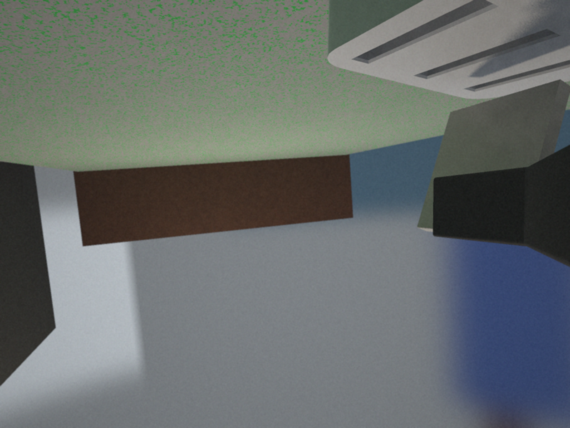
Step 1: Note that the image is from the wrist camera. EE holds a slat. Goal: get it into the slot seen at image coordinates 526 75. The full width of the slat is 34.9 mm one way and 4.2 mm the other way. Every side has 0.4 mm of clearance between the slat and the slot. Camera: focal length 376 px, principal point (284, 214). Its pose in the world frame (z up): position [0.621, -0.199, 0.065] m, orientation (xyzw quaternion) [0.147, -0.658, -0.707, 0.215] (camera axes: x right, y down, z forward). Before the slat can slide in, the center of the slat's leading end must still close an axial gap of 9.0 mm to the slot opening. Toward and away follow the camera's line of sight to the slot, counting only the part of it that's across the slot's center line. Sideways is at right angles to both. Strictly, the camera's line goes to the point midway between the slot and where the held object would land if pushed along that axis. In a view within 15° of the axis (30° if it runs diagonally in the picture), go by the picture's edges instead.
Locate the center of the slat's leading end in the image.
(502, 100)
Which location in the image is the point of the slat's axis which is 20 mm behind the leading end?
(483, 166)
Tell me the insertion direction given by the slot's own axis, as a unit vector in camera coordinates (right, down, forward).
[0.02, -1.00, -0.04]
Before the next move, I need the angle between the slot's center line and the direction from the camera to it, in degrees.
74 degrees
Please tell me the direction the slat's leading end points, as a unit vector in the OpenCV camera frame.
[0.30, -0.95, 0.08]
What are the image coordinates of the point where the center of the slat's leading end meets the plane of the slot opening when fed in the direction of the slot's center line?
(503, 68)
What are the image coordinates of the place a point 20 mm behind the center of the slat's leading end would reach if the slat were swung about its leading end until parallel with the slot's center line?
(499, 171)
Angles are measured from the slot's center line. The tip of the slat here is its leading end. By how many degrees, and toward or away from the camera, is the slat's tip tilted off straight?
14 degrees, away from the camera.
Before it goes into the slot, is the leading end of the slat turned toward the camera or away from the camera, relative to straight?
away
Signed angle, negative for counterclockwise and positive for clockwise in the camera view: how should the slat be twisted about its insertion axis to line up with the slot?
10°
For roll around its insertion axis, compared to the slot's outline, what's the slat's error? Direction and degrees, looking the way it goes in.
Counterclockwise 10°
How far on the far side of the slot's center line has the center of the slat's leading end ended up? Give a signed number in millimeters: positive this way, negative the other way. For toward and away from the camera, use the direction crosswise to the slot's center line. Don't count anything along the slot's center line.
-9.3
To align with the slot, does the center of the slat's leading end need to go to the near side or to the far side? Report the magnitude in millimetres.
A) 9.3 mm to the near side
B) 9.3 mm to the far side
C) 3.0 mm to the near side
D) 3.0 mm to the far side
B
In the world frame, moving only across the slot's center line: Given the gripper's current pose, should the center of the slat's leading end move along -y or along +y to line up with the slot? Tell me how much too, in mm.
-y, 0.4 mm
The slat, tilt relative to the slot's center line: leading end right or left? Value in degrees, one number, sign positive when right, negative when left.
11
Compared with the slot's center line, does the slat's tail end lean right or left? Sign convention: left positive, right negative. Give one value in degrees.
11
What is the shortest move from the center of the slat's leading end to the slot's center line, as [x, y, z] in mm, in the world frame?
[-10.9, -0.4, 1.2]
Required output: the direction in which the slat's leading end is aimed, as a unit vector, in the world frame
[-0.41, -0.04, -0.91]
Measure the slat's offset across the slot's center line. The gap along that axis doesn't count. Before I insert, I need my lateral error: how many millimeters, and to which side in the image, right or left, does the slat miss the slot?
5.7 mm, left
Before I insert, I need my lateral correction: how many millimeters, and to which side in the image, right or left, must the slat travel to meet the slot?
5.7 mm, right
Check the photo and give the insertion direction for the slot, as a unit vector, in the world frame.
[-0.11, 0.00, -0.99]
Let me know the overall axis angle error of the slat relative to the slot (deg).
18 degrees
